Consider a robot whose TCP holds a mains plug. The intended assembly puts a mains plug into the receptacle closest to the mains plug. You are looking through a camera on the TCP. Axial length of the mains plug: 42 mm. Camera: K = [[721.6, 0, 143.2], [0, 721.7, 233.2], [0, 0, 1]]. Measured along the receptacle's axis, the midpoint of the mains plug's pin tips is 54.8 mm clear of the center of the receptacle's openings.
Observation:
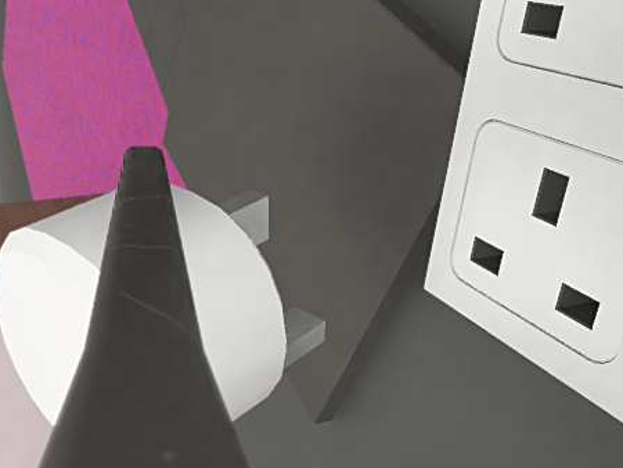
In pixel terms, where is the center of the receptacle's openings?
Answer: (540, 234)

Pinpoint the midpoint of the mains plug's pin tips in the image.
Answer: (261, 252)

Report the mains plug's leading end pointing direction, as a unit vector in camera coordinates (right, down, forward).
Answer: [0.76, -0.35, 0.55]

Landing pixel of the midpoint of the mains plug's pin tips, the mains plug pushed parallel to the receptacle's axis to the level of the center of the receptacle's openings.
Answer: (508, 218)

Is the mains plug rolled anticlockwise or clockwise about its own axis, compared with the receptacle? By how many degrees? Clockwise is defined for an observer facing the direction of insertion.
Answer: 0.0°

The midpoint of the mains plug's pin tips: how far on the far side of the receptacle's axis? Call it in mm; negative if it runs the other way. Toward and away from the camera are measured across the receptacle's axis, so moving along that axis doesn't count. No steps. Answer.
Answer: 6.7

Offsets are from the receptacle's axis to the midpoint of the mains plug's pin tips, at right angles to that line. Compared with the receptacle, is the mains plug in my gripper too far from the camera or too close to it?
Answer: It's too far from the camera.

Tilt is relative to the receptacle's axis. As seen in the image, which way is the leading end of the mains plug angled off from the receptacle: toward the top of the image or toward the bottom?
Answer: top

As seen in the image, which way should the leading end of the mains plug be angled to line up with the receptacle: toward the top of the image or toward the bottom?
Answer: bottom

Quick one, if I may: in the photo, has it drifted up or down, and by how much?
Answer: Up, 3.9 mm

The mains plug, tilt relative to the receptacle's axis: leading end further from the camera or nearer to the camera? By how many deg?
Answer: Further, 15.1°

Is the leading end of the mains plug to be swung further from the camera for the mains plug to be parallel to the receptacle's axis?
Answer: No
